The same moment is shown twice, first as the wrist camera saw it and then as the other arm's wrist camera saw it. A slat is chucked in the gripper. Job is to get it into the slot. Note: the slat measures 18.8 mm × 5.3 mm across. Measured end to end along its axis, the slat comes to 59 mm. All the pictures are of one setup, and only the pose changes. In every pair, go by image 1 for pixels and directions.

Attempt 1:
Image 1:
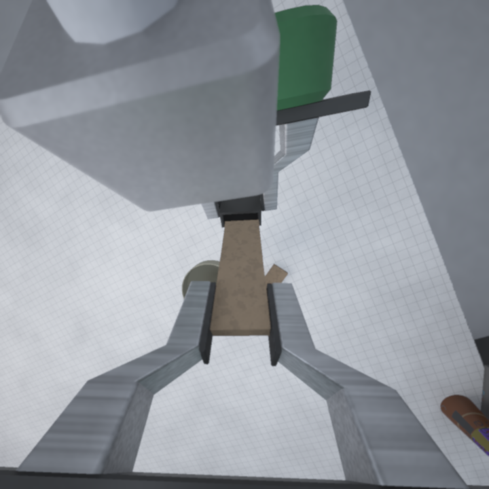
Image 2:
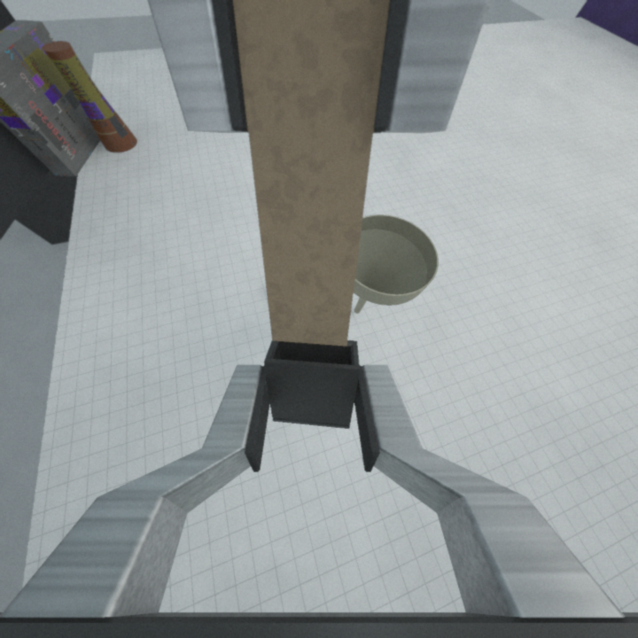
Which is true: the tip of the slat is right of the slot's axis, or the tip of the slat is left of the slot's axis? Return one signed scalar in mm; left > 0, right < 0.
-0.8
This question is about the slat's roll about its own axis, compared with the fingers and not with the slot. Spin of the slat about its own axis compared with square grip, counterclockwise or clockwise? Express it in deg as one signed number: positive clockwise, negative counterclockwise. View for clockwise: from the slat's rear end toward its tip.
-4.6
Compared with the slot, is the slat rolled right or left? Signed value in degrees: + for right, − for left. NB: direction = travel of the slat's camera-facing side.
0.0
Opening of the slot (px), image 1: [240, 219]
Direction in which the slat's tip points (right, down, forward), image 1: [0.02, -0.64, 0.77]
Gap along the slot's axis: 4.8 mm

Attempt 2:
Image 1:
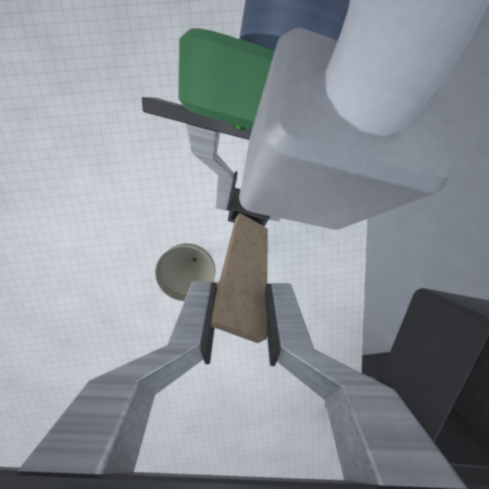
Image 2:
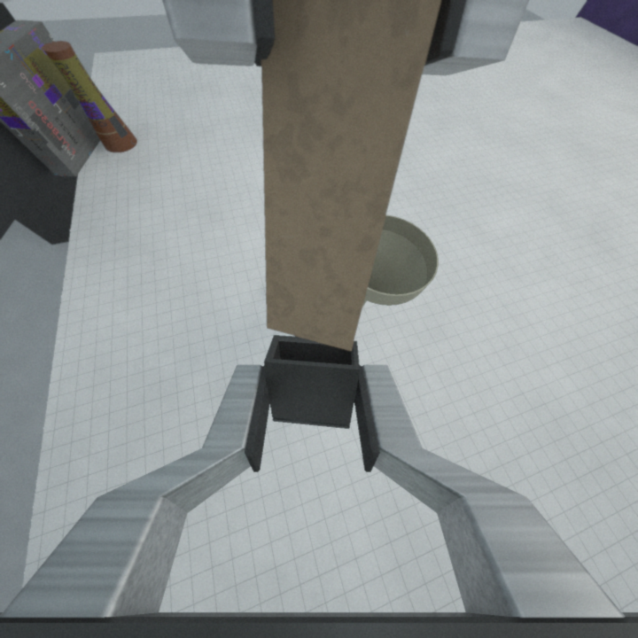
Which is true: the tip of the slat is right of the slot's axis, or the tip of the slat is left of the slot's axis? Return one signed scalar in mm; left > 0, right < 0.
-2.2
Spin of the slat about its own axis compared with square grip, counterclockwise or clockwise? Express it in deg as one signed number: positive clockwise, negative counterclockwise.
29.2
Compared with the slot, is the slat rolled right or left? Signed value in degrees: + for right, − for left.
10.8
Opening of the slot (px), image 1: [247, 220]
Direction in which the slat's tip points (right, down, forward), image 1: [0.13, -0.65, 0.75]
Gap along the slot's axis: 11.5 mm
